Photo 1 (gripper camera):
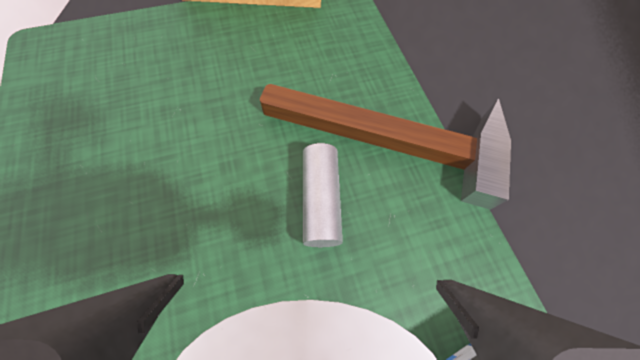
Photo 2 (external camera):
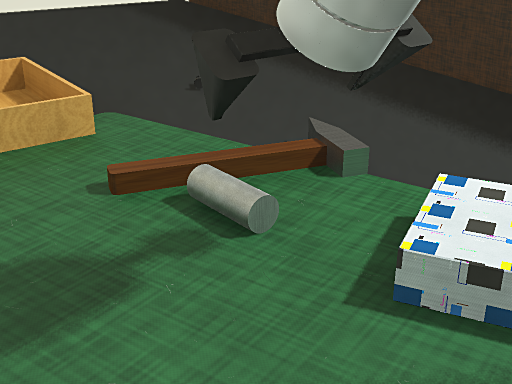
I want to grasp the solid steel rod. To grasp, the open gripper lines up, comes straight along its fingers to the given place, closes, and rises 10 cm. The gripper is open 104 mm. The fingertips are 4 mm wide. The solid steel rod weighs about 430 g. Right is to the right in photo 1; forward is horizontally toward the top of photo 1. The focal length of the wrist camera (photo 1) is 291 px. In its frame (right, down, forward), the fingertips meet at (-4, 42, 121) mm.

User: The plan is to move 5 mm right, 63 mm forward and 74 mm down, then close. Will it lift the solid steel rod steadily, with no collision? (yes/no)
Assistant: no

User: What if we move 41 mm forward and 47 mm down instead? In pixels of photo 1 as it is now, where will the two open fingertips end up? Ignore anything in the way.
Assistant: (227, 216) and (395, 220)

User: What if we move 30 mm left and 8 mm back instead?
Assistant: (103, 299) and (365, 304)

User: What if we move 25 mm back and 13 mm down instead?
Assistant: (185, 344) and (432, 348)

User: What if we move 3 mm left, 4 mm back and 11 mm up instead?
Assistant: (163, 288) and (441, 293)

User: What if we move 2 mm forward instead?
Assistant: (184, 275) and (435, 280)

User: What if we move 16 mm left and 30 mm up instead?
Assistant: (95, 270) and (424, 276)
